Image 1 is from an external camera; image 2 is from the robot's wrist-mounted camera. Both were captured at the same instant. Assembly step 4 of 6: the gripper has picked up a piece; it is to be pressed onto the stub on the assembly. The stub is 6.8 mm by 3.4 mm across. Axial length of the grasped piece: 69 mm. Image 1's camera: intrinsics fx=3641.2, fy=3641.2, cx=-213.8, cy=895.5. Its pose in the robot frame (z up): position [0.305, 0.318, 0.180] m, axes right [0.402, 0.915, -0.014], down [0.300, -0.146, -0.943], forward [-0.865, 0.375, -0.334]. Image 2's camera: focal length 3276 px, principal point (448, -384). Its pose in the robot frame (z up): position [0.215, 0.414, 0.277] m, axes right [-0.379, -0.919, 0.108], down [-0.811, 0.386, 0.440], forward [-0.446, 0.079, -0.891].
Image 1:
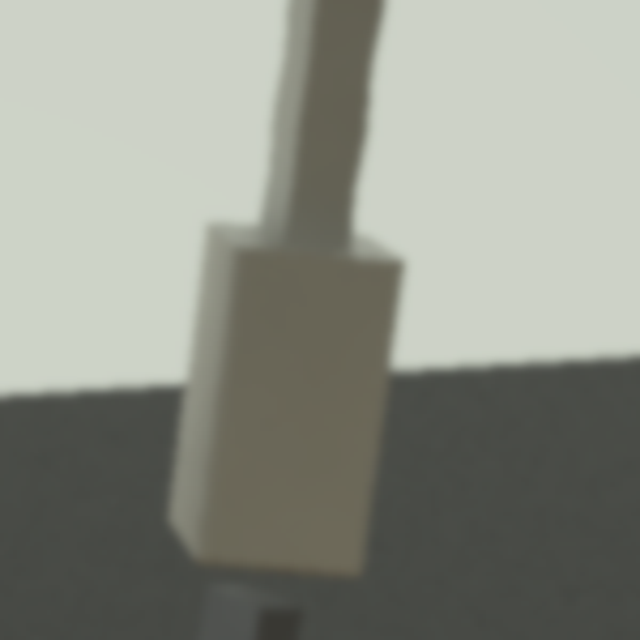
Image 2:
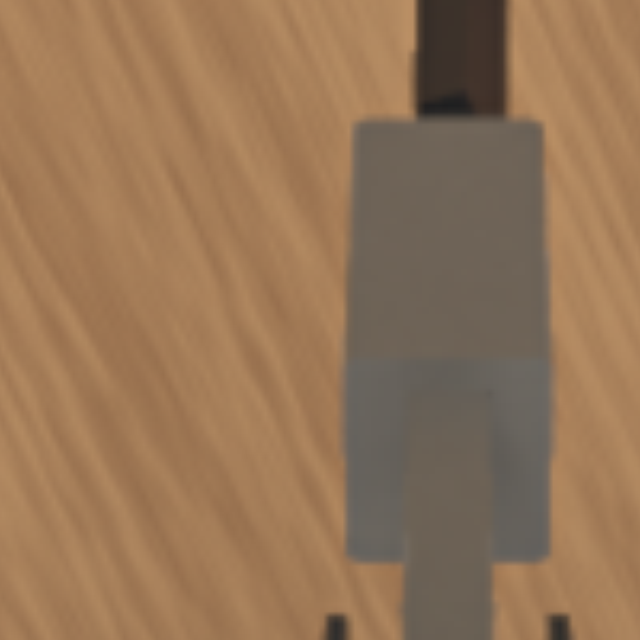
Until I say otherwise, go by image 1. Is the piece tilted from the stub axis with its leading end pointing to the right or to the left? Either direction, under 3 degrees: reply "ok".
ok

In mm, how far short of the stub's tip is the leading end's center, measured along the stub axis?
2.6 mm

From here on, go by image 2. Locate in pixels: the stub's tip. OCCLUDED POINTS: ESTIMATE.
(459, 141)

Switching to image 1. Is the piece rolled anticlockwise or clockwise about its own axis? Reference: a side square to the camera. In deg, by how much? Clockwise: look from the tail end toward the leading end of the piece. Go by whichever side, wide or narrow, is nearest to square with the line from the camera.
anticlockwise, 10 degrees

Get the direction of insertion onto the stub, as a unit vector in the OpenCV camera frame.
[-0.11, 0.95, 0.28]

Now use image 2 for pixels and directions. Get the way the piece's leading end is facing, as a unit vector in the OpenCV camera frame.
[0.00, -0.48, 0.88]

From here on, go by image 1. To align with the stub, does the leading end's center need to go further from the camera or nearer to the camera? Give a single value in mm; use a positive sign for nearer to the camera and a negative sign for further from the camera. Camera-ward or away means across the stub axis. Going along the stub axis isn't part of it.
3.5

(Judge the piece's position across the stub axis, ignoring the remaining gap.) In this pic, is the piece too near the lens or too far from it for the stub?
Too far

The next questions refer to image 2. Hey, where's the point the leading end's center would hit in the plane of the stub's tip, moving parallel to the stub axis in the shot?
(448, 186)

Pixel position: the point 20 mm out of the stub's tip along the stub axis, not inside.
(453, 375)

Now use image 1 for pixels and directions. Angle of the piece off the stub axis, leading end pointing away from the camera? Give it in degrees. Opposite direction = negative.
1

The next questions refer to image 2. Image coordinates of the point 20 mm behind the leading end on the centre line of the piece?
(447, 454)

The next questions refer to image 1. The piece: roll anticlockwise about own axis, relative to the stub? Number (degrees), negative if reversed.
-22

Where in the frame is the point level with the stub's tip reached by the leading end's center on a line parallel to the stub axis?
(256, 587)

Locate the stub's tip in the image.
(254, 596)

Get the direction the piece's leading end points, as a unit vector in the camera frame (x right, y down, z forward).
[-0.09, 0.95, 0.29]

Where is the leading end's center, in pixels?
(262, 549)

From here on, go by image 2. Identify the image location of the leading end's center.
(447, 214)

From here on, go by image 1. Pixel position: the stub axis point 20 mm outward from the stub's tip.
(300, 296)

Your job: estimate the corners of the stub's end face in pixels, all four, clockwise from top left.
(207, 584), (250, 585), (303, 609), (259, 608)

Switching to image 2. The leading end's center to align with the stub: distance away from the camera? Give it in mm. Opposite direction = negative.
-3.4
